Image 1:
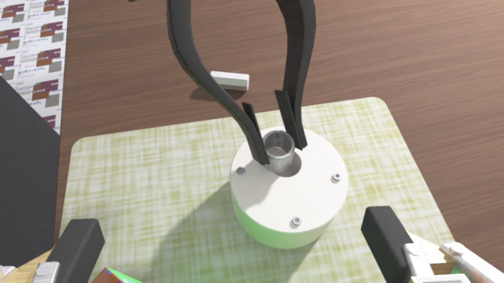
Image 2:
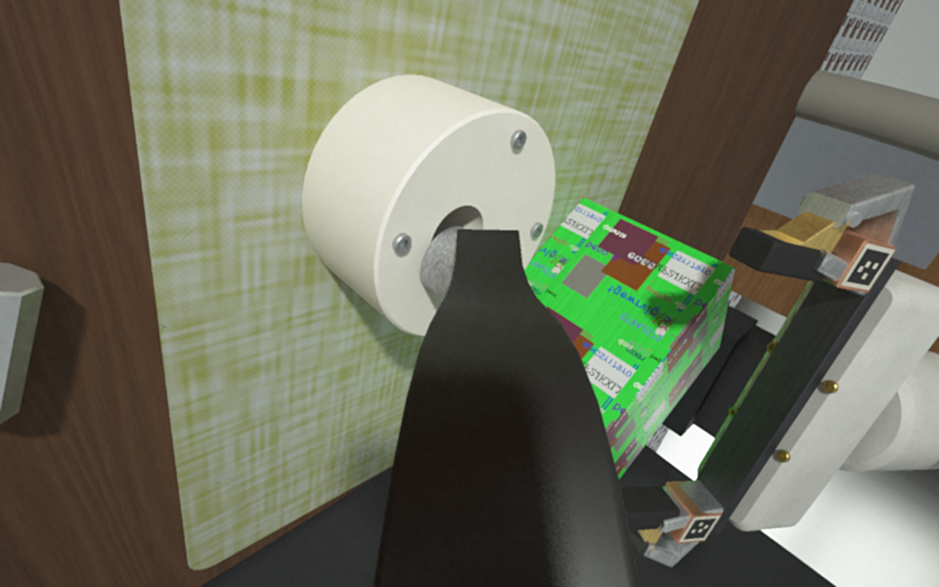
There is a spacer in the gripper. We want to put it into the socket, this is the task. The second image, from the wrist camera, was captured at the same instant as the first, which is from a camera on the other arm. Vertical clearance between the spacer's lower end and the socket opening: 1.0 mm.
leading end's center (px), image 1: (276, 158)
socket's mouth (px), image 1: (285, 162)
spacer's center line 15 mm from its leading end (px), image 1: (277, 147)
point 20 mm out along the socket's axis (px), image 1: (288, 148)
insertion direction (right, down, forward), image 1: [0.00, 0.52, 0.85]
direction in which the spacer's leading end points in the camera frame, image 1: [-0.01, 0.50, 0.87]
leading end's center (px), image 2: (446, 258)
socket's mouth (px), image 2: (457, 239)
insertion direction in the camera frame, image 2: [-0.68, -0.49, 0.55]
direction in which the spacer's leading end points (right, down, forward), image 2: [-0.69, -0.48, 0.54]
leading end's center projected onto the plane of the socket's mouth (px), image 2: (444, 257)
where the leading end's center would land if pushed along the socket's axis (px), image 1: (275, 158)
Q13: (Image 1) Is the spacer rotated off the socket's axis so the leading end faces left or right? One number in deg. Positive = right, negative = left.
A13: -0.4
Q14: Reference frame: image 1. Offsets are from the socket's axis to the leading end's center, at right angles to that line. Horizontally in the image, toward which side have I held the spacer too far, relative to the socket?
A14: The left.
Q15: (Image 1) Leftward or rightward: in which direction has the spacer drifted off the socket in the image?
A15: Leftward
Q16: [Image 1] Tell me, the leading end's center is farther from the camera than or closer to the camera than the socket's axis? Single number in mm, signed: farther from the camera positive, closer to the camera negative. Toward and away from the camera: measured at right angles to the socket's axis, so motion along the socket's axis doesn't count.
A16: 2
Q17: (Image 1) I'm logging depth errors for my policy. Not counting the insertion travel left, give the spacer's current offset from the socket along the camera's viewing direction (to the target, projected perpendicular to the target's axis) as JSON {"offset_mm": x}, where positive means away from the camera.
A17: {"offset_mm": 2}
